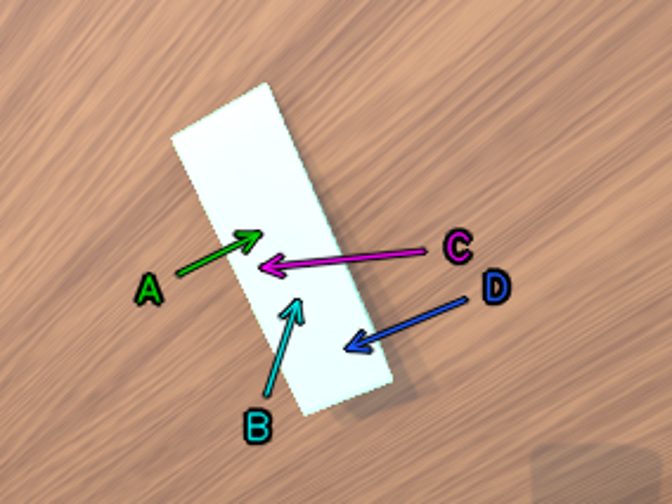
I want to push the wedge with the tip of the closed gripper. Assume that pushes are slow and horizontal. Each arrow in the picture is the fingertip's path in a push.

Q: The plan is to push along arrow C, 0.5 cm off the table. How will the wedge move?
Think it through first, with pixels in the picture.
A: The push goes from (423, 251) to (263, 267).
In the picture, it goes mostly left.
The center of mass is at (302, 290). Projected to the push's height, it's at (301, 283).
The push's line passes above the center of mass.
Pushing left, above the center of mass, turns it counterclockwise.
Answer: It slides, and turns counterclockwise by about 25° (seen from above).
